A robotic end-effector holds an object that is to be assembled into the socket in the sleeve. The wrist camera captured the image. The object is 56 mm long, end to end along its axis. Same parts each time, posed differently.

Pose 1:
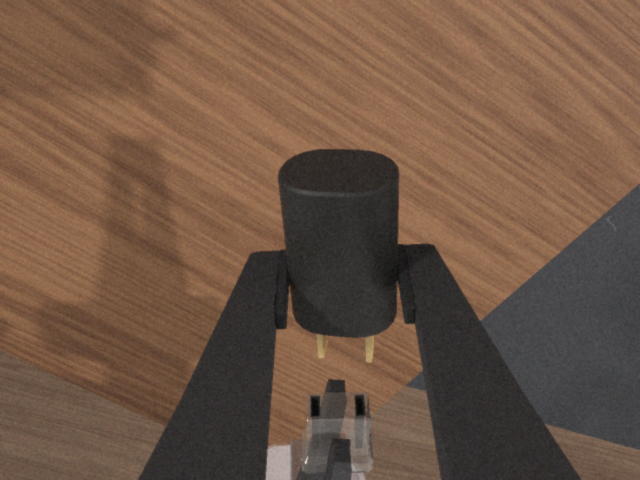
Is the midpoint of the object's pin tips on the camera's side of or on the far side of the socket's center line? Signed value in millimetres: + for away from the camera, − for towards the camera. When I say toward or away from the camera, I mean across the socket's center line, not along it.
2.3
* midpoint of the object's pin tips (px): (346, 352)
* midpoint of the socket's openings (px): (337, 405)
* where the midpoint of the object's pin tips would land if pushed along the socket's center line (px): (345, 399)

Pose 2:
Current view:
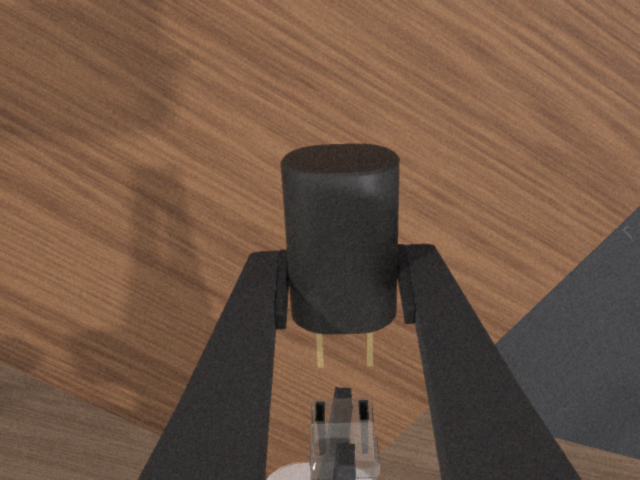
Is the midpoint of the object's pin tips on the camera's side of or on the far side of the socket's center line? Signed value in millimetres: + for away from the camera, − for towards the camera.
-5.4
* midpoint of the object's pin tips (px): (345, 360)
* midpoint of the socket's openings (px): (341, 410)
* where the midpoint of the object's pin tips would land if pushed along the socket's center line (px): (348, 424)

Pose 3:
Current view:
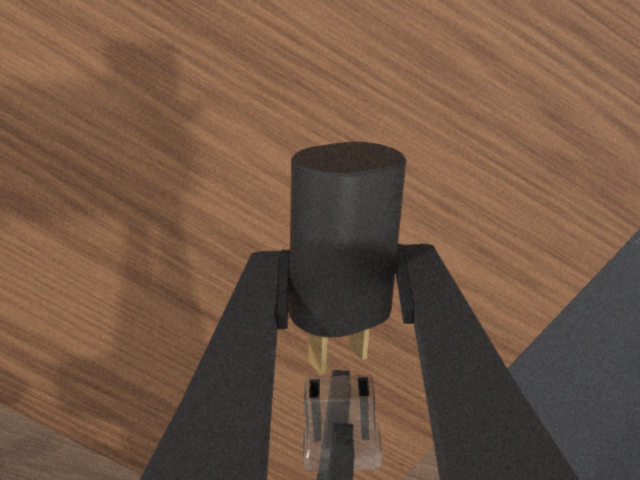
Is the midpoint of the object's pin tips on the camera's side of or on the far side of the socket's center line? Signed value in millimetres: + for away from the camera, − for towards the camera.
3.8
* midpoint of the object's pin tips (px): (337, 361)
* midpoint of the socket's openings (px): (338, 387)
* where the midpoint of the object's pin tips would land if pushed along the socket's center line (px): (338, 377)

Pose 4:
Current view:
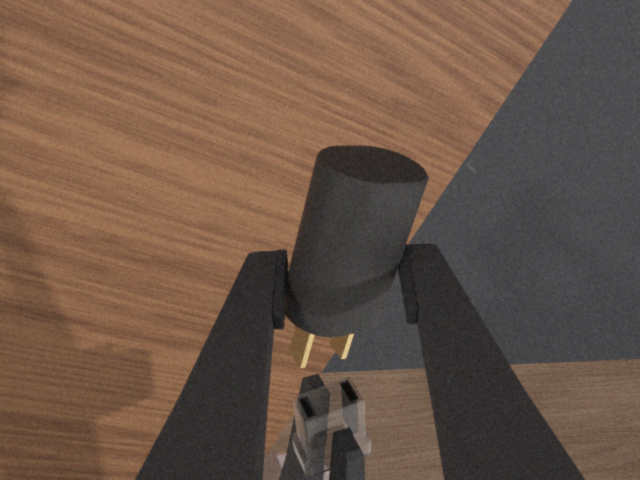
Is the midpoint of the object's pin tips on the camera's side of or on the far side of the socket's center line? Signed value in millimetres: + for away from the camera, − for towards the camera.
0.5
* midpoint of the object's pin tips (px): (317, 356)
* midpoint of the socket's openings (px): (328, 398)
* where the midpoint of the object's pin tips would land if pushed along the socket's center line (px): (320, 397)

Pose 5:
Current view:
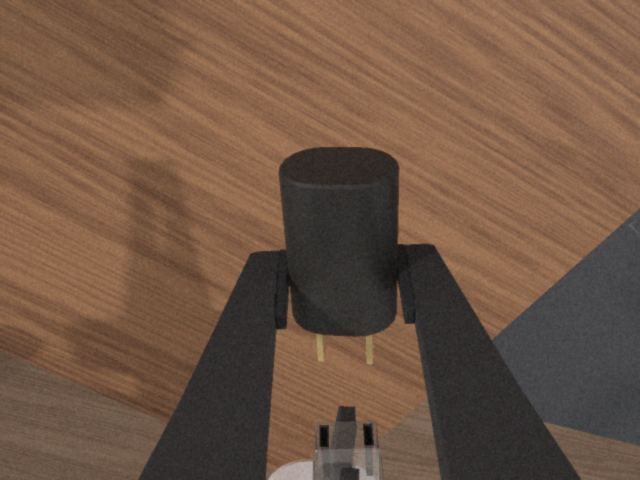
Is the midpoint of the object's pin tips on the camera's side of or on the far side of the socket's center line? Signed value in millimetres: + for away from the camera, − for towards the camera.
4.2
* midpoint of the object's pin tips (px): (346, 355)
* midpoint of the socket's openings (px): (346, 435)
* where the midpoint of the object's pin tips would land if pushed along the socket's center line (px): (349, 422)

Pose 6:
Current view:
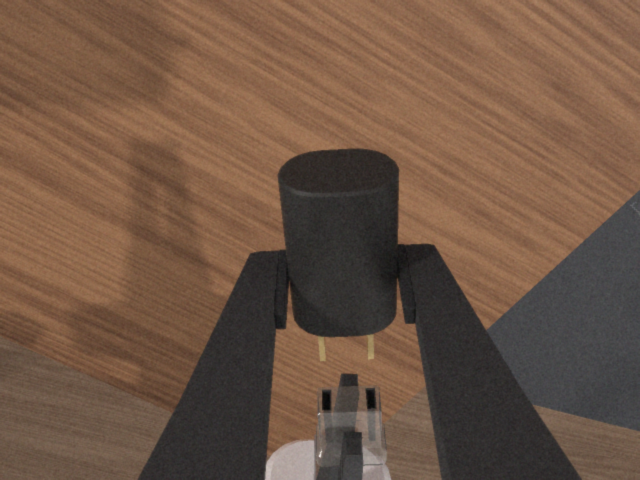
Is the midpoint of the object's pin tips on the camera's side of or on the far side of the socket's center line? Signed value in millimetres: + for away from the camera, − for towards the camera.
0.0
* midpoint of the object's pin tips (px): (346, 352)
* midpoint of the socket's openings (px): (348, 398)
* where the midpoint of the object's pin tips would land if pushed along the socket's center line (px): (348, 398)

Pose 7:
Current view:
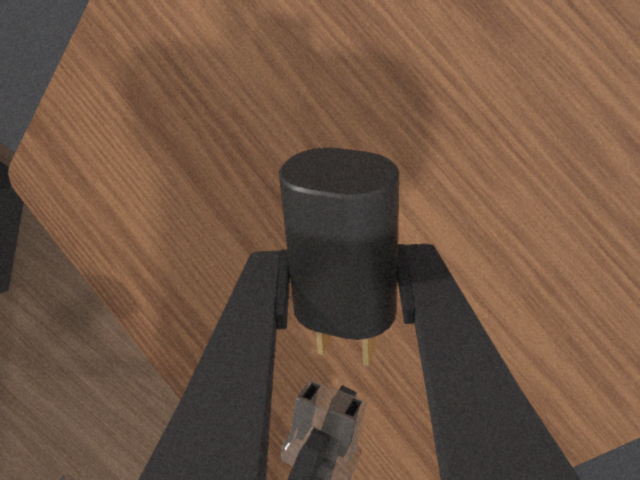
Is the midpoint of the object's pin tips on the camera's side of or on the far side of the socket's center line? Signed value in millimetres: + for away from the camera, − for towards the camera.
0.9
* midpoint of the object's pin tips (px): (346, 352)
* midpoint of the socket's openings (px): (332, 399)
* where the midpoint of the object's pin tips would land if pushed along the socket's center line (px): (337, 398)

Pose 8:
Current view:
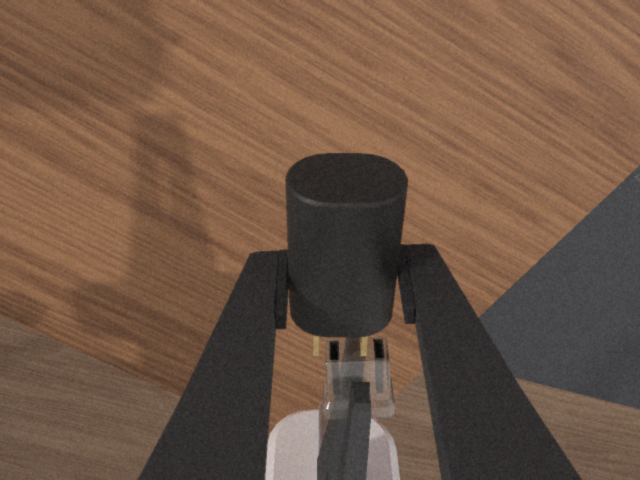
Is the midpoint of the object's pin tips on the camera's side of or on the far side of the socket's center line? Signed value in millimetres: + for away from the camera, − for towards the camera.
-5.6
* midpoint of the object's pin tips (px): (339, 347)
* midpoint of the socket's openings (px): (356, 349)
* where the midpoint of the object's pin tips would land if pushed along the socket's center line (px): (340, 364)
